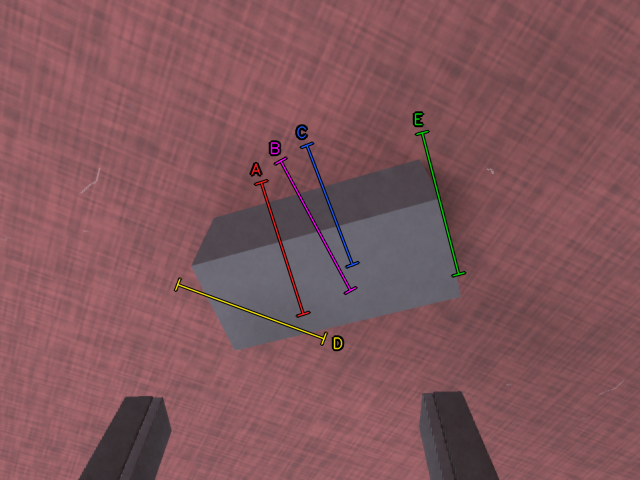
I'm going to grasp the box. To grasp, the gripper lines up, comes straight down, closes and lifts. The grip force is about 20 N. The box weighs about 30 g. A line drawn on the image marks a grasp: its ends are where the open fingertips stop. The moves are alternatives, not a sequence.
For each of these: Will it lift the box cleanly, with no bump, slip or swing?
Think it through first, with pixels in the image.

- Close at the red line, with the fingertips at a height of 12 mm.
Open fingertips: [261, 182] and [303, 314]
Way in: clear.
The fingers overlap it by 25 mm from their tips.
Width at the pads: 39 mm
Once gripped, the pads press on it head-on.
Weight: about 30 g
Center of mass: [327, 254], 17 mm horizontally from the middle of where it's gripped
The pads can hold that.
Answer: Yes

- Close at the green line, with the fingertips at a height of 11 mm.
Open fingertips: [422, 132] and [458, 274]
Way in: clear.
The fingers overlap it by 26 mm from their tips.
Width at the pads: 38 mm
Once gripped, the pads press on it head-on.
Weight: about 30 g
Center of mass: [327, 254], 42 mm horizontally from the middle of where it's gripped
The pads can hold that.
Answer: Yes

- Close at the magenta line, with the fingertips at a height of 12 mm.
Open fingertips: [280, 161] and [350, 290]
Way in: clear.
The fingers overlap it by 25 mm from their tips.
Width at the pads: 39 mm
Once gripped, the pads press on it about 5° from head-on.
Weight: about 30 g
Center of mass: [327, 254], 1 mm horizontally from the middle of where it's gripped
The pads can hold that.
Answer: Yes
